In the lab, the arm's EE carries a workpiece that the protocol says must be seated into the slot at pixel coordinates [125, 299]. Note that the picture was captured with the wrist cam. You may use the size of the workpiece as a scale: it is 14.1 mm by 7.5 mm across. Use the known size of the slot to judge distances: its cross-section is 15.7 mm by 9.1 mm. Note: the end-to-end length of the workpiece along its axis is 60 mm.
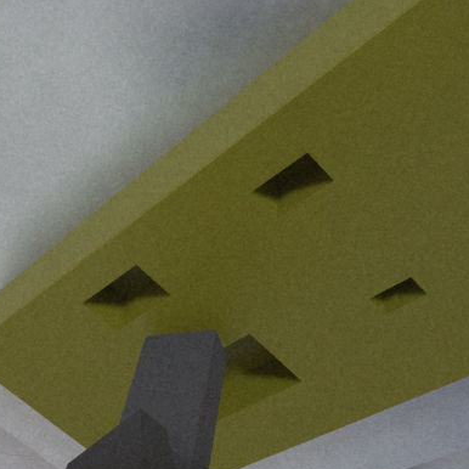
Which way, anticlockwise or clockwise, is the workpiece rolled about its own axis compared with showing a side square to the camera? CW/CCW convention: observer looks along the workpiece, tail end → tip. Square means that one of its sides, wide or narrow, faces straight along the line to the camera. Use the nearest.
anticlockwise
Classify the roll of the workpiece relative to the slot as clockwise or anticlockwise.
clockwise
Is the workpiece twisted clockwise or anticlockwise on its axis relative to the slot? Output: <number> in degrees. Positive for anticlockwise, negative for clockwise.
-27
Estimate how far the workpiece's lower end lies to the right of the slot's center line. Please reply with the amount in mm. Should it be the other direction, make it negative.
13.5
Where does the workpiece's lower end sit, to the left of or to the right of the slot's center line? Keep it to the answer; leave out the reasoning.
right
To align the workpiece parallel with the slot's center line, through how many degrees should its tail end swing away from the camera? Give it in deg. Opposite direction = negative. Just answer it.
-2
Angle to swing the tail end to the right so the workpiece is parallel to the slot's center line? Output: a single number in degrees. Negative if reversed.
1
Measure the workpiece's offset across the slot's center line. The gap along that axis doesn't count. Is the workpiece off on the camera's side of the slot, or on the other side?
the other side
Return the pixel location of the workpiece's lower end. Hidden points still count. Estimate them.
(186, 344)
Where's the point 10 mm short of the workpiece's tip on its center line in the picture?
(177, 384)
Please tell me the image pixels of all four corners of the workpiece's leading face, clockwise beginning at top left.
(150, 335), (214, 330), (223, 353), (160, 358)
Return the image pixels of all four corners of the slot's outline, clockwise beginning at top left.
(82, 303), (136, 264), (170, 295), (115, 331)
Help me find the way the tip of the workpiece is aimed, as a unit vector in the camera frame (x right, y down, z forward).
[0.24, -0.59, 0.77]
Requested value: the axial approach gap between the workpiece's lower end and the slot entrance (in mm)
1.4
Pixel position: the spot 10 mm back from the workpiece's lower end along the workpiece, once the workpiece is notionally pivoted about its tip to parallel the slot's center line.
(179, 383)
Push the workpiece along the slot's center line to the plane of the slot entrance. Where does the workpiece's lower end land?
(187, 339)
